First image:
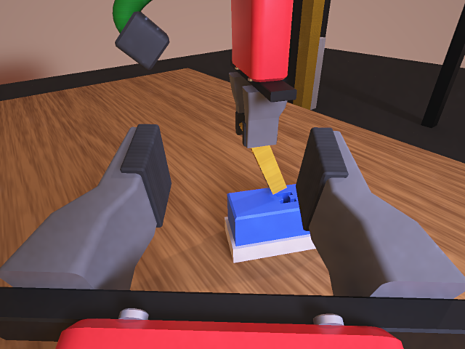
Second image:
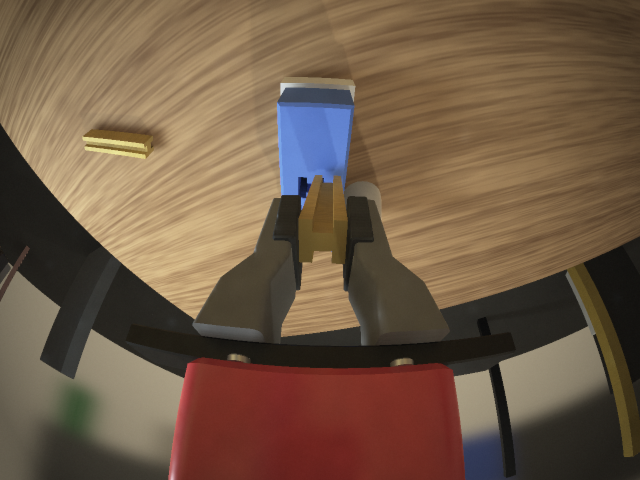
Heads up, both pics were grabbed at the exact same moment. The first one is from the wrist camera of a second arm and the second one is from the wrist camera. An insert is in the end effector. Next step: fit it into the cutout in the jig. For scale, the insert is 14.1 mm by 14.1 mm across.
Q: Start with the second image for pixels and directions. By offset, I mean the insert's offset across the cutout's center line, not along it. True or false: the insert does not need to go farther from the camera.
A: False

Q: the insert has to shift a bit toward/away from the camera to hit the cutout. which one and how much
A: away, 6 mm

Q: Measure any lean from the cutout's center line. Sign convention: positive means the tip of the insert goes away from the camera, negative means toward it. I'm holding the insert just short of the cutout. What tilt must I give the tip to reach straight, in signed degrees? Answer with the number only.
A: -22.7

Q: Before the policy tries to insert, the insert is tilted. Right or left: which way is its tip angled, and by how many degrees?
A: Right, 2.3 degrees

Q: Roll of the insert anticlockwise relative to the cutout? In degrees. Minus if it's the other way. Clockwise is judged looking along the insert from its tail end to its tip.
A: 2.2

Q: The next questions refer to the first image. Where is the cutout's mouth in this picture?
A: [285, 197]

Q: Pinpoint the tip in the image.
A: [277, 186]

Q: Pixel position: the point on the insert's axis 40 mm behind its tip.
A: [263, 154]

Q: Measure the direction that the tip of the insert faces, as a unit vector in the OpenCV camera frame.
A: [0.40, 0.70, 0.59]

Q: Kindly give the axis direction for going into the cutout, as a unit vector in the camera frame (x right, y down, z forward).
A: [0.03, 0.84, 0.54]

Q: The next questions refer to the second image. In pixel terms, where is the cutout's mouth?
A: [311, 188]

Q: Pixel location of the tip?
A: [327, 187]

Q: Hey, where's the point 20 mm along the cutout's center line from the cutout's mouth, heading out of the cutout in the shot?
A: [309, 210]

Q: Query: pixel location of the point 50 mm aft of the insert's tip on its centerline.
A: [324, 217]

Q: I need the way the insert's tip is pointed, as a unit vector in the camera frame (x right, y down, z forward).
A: [0.05, -0.41, 0.91]

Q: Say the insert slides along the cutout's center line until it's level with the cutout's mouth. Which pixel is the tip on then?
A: [327, 181]

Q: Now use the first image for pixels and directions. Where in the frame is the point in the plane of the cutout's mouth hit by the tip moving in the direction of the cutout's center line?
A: [276, 192]

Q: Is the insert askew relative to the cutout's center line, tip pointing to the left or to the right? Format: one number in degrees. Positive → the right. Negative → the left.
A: 19.9

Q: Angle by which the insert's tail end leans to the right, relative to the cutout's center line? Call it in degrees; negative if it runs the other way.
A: -19.9
